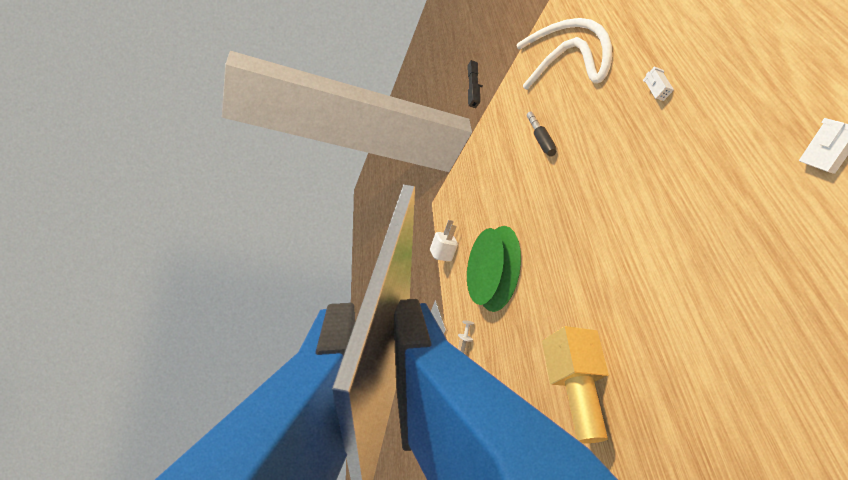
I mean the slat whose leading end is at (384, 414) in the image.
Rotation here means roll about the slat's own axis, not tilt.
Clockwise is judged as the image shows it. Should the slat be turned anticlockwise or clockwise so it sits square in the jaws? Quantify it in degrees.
17° anticlockwise
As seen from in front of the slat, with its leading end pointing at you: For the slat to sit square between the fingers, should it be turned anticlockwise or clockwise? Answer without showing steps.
Clockwise
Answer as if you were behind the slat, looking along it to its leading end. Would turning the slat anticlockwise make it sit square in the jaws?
Yes
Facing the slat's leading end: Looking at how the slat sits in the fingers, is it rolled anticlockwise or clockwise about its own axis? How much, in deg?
17° anticlockwise
